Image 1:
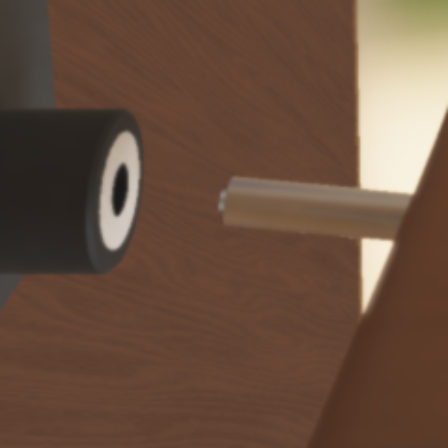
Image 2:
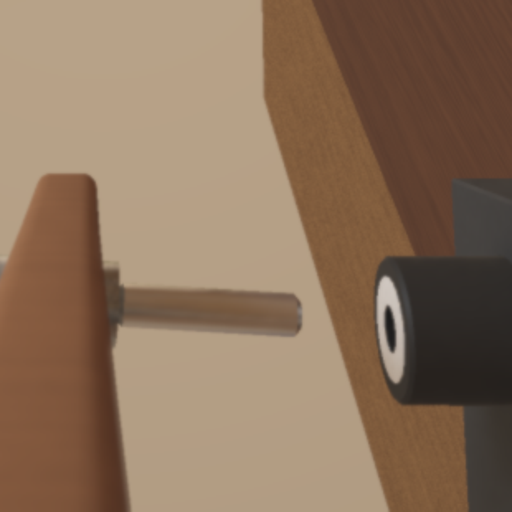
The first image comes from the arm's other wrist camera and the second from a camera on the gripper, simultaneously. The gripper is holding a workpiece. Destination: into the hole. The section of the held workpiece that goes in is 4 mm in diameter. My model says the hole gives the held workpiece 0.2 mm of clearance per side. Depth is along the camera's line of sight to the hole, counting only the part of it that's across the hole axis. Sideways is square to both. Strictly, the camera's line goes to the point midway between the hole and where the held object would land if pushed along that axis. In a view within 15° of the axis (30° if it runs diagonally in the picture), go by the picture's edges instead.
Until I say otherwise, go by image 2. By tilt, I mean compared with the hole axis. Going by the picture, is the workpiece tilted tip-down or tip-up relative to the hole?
tip-down

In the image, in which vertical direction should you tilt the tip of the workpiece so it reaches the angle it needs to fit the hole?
Up

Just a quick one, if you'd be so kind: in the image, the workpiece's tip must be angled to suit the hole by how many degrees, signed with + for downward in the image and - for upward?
-3.0°

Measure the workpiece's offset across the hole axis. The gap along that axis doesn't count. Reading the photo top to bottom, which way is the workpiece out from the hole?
Toward the top

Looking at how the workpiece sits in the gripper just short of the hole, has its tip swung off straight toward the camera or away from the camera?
Its tip has swung 3.9° away from the camera.

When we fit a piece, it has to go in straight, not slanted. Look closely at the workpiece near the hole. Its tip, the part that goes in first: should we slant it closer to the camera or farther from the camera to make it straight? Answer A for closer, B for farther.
A
